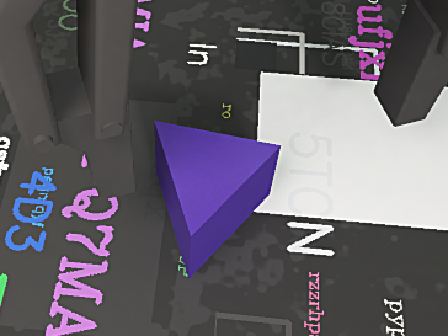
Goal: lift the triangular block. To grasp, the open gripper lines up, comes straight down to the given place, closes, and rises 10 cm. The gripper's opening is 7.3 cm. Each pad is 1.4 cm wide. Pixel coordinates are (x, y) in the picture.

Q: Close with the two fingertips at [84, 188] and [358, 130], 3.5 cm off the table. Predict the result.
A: The fingers miss it, and close on air.
